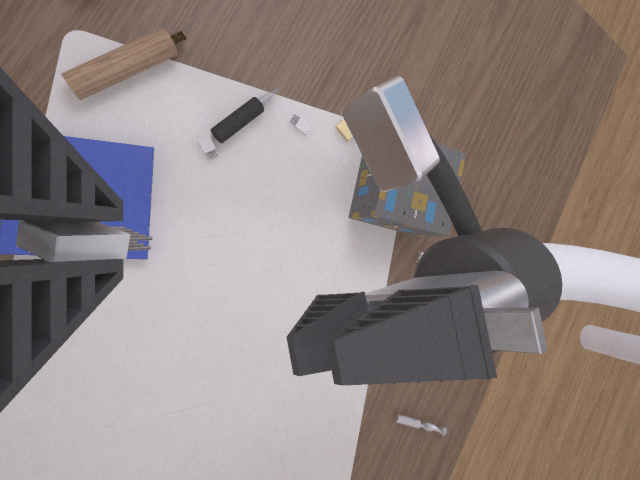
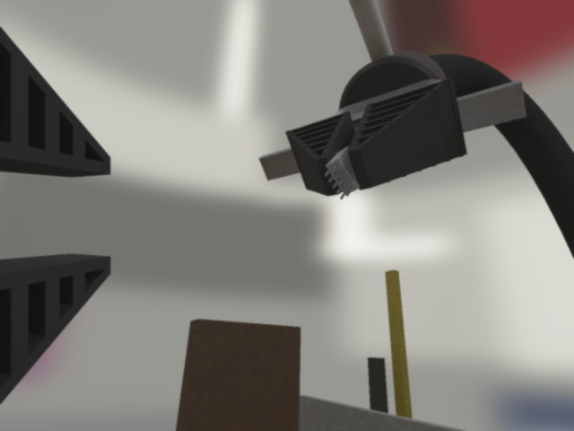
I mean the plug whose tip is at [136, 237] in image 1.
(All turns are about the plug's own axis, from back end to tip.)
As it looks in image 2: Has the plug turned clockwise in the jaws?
no

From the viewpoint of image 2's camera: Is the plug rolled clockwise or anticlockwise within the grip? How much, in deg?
16 deg anticlockwise
